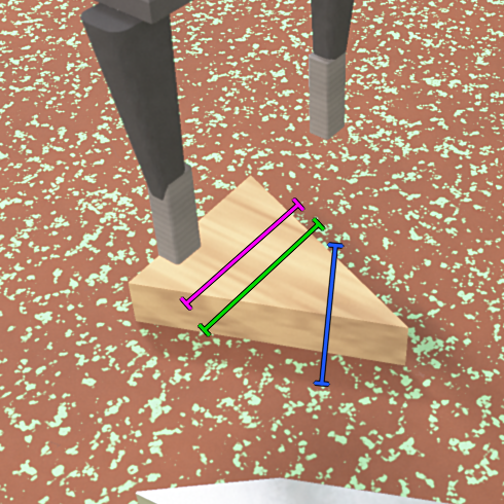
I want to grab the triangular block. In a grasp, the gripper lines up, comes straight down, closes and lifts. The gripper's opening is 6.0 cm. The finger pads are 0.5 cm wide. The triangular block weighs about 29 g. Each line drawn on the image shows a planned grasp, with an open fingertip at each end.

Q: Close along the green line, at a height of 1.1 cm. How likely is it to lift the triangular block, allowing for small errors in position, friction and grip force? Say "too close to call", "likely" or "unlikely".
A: likely
